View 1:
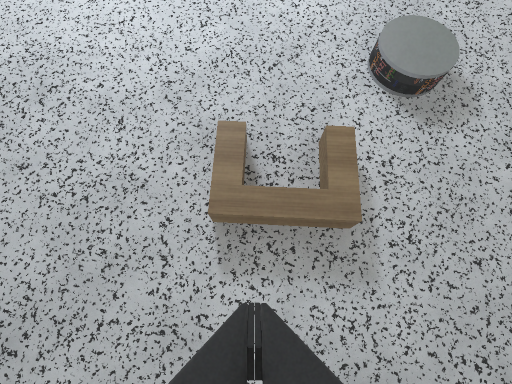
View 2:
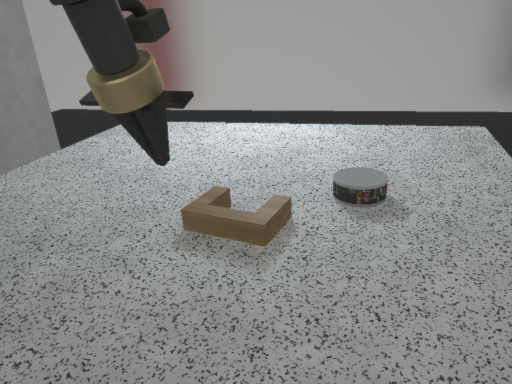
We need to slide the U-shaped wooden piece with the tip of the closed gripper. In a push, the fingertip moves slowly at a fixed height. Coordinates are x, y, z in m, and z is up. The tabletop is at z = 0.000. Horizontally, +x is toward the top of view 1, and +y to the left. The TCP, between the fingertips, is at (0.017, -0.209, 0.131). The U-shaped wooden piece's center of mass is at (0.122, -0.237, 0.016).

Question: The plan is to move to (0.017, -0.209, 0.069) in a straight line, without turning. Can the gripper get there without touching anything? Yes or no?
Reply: Yes
